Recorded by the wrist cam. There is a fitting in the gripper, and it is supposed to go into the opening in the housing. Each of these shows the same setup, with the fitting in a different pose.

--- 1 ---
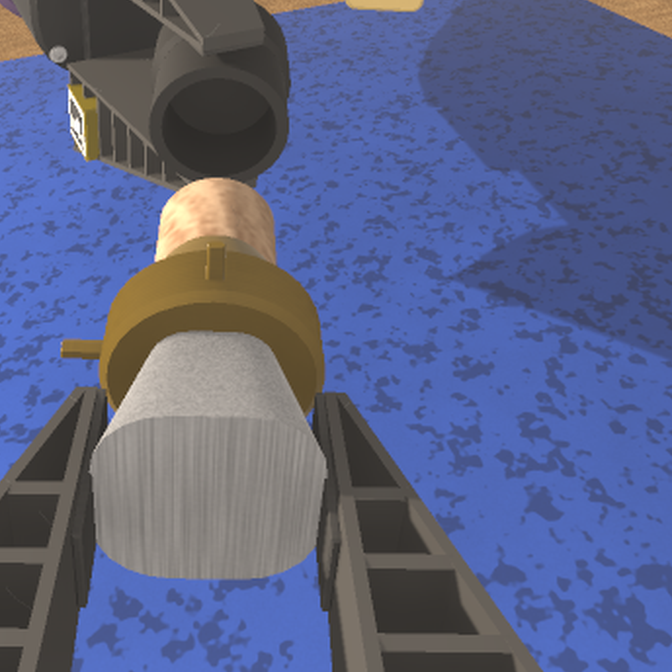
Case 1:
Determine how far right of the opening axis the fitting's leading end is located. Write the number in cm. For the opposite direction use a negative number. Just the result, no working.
0.0
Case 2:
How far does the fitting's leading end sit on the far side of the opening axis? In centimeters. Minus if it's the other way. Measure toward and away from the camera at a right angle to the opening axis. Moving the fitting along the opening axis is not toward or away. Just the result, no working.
0.6
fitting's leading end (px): (217, 222)
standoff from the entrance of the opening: 2.4 cm

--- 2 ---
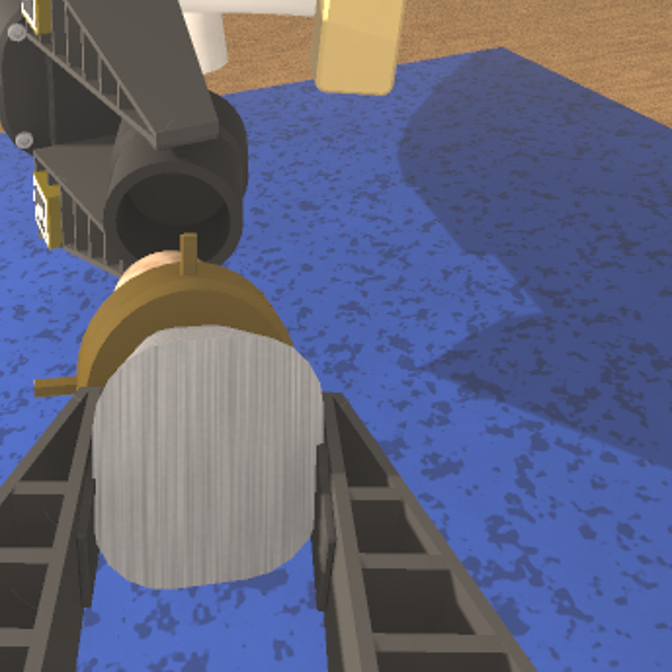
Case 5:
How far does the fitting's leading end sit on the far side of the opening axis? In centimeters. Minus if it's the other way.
0.6
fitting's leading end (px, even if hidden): (166, 303)
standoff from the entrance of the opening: 1.9 cm

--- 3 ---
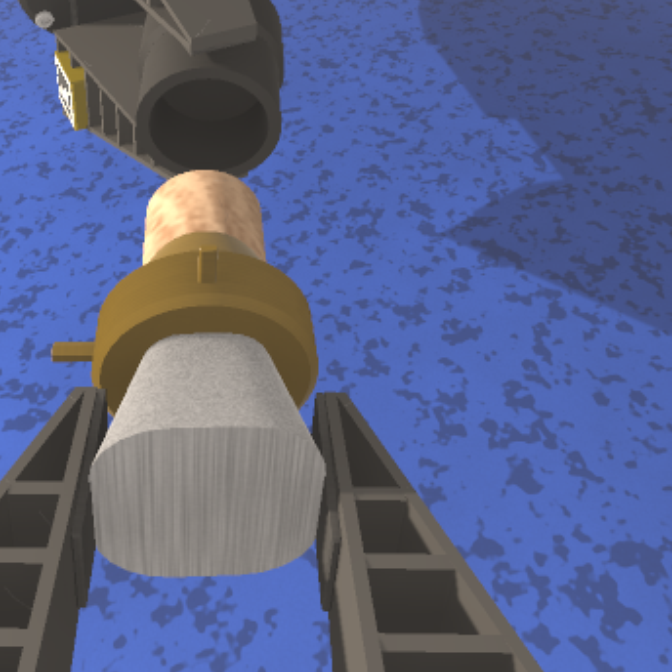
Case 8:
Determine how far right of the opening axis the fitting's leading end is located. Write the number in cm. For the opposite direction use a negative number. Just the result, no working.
0.0
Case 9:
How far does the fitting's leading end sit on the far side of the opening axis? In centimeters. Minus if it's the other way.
0.5
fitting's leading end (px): (203, 212)
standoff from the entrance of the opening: 1.9 cm

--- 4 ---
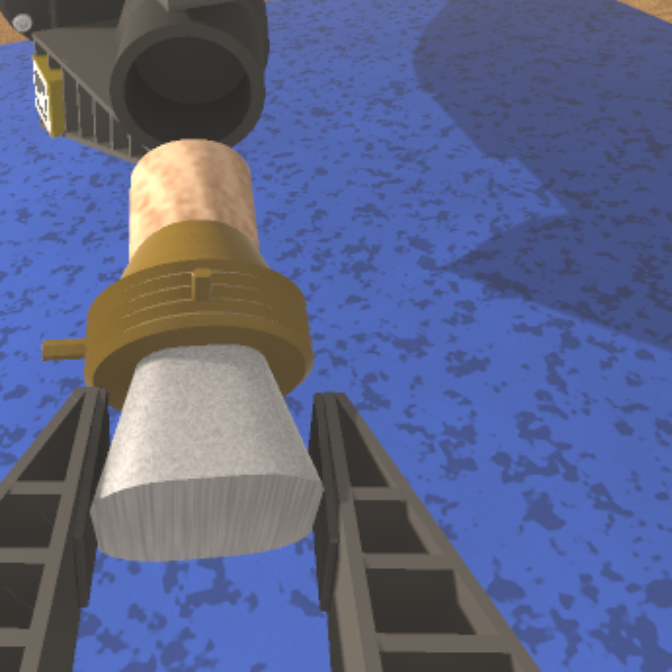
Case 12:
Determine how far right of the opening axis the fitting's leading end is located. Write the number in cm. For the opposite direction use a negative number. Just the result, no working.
0.2
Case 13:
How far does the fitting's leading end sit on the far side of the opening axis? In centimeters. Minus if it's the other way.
0.8
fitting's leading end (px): (190, 175)
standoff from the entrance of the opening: 1.5 cm

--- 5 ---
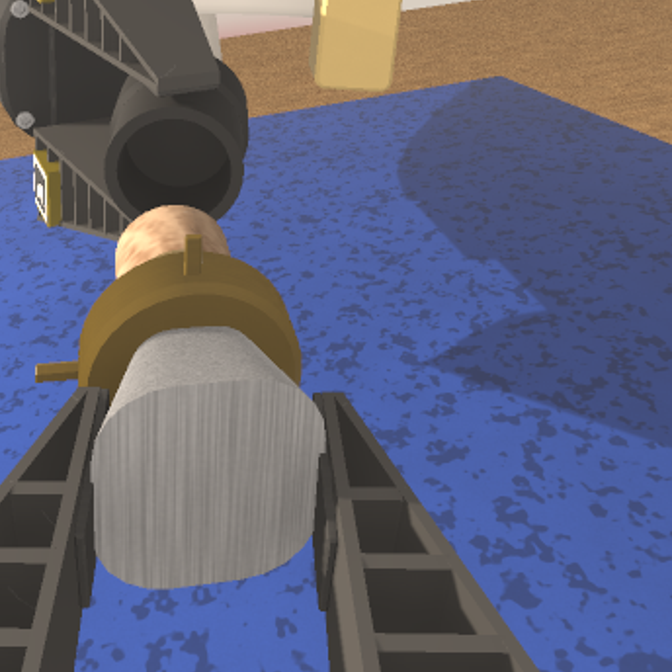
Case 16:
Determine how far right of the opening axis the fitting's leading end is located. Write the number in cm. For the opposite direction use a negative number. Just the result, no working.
0.2
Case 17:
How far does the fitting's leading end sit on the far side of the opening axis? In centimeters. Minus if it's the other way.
0.7
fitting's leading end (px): (171, 252)
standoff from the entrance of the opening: 2.1 cm

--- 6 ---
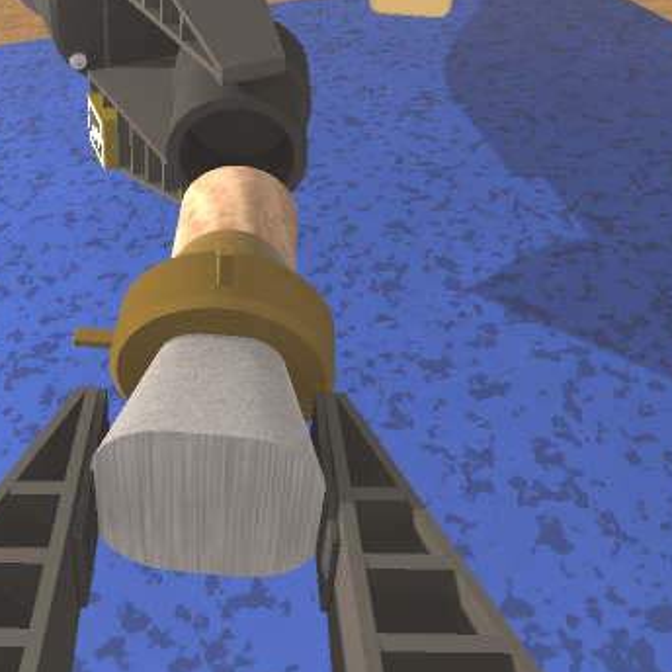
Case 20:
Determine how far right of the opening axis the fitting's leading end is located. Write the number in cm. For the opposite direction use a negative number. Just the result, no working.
0.1
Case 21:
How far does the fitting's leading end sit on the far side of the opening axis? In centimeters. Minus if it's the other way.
-0.3
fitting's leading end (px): (239, 208)
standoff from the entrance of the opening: 1.9 cm

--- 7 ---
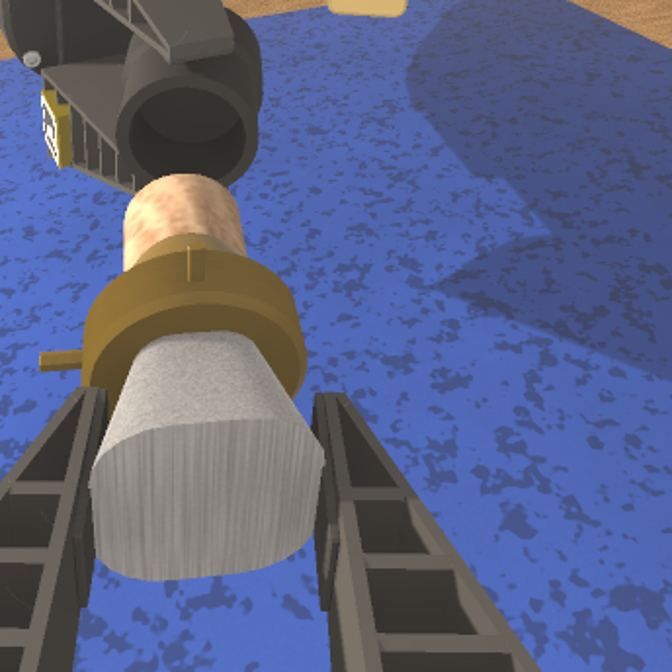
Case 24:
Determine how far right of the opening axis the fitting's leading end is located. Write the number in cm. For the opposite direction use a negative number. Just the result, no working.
0.0
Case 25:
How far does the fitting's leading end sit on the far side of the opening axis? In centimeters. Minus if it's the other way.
0.4
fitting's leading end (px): (181, 217)
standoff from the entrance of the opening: 2.0 cm

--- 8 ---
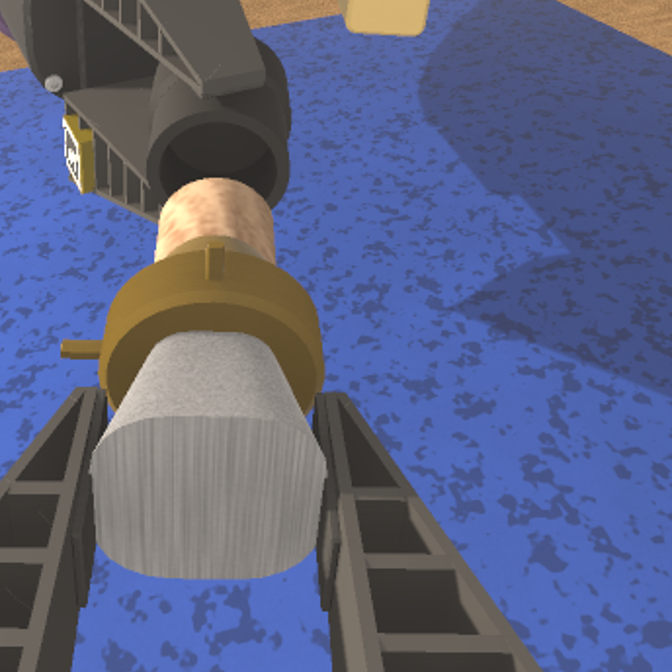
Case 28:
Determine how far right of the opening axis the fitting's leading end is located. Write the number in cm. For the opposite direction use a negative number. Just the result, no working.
0.0
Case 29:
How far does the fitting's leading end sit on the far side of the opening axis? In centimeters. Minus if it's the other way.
0.0
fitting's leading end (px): (216, 222)
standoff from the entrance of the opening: 1.6 cm
